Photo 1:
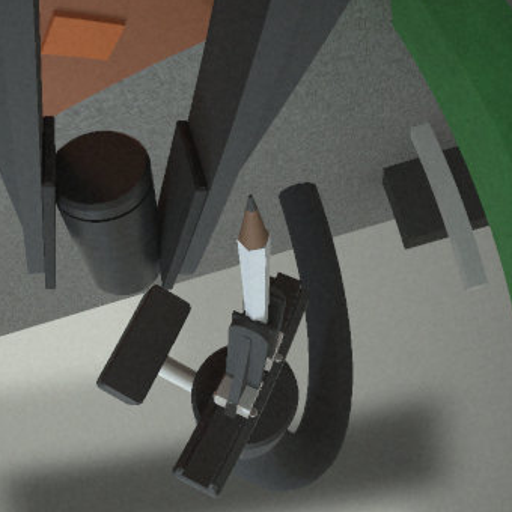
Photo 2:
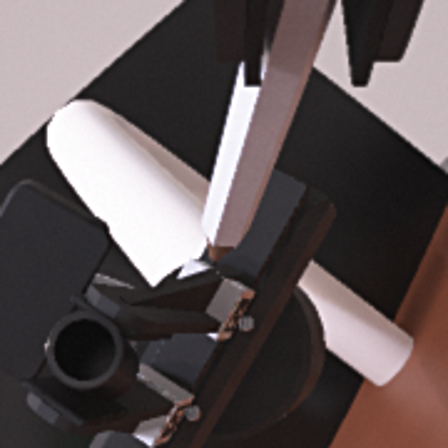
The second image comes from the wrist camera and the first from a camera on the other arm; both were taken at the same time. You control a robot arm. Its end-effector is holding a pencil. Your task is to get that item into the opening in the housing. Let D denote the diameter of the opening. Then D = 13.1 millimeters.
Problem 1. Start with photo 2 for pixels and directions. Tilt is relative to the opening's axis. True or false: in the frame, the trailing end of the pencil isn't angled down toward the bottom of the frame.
True

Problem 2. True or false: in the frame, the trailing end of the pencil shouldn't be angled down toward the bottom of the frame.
False

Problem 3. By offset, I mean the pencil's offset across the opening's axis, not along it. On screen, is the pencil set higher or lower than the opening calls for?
higher

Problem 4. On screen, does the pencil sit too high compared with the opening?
Yes

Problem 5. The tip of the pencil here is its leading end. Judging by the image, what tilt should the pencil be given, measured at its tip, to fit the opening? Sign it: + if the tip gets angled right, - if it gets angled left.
7°

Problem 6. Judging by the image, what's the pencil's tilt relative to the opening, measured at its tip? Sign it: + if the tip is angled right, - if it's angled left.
-7°

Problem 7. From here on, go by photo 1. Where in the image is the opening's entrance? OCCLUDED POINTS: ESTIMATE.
[124, 260]

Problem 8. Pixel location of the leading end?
[250, 196]

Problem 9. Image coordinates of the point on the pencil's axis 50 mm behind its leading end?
[255, 280]

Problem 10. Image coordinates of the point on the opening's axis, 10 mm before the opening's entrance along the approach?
[129, 281]

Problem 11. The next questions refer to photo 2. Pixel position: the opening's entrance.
[84, 349]

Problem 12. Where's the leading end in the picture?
[213, 263]

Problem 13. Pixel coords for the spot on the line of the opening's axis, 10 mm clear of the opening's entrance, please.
[75, 342]

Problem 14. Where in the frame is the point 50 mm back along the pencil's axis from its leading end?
[250, 149]

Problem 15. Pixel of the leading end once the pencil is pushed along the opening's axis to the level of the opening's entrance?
[213, 263]

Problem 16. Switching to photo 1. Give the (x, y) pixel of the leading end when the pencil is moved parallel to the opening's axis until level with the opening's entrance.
[250, 195]

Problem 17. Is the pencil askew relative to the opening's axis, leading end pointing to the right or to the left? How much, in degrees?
left, 8 degrees
